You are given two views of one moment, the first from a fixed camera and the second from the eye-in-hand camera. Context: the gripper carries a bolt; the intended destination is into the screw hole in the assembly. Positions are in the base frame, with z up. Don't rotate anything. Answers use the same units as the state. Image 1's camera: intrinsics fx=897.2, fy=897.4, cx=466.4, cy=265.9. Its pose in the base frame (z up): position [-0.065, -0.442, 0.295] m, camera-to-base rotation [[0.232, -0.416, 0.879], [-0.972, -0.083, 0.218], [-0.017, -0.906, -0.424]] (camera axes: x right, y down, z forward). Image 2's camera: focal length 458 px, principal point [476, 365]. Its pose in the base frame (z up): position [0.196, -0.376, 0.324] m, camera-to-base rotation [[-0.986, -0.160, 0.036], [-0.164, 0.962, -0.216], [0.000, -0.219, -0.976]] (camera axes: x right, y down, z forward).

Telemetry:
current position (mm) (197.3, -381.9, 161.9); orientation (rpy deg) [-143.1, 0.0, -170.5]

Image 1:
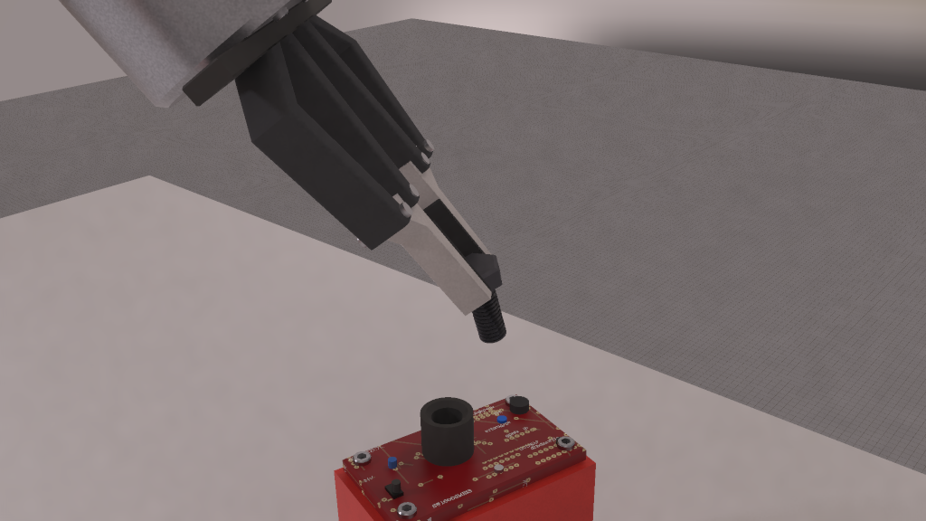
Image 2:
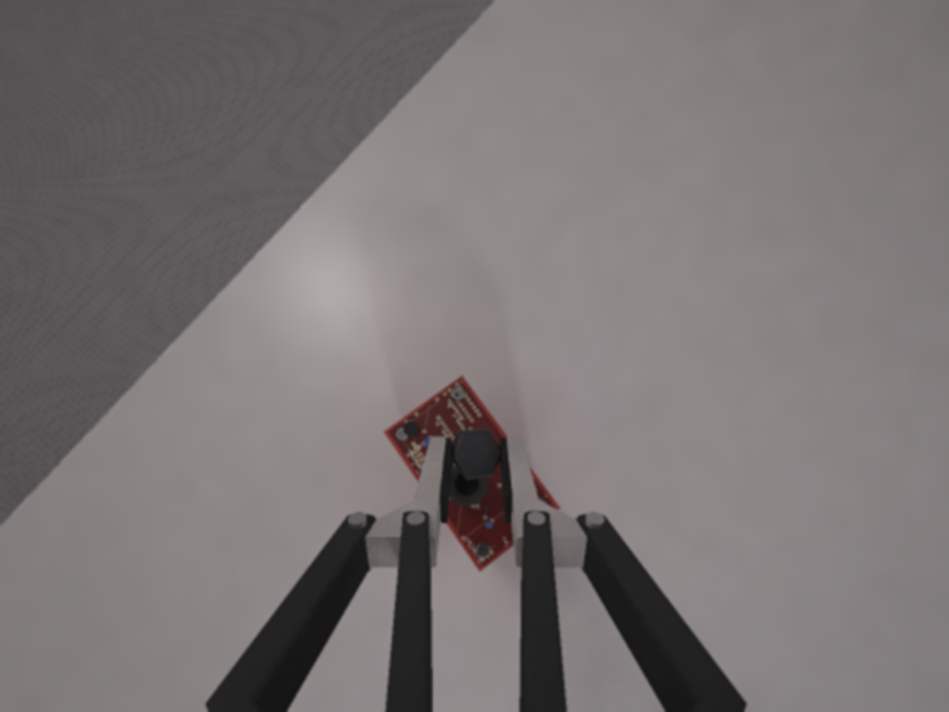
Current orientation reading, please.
[-143.1, 0.0, -170.5]

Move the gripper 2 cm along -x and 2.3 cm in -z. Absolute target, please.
(177.3, -381.9, 138.9)

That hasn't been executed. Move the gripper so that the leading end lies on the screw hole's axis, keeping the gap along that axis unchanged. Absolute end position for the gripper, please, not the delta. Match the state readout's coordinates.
(194.7, -365.0, 161.9)
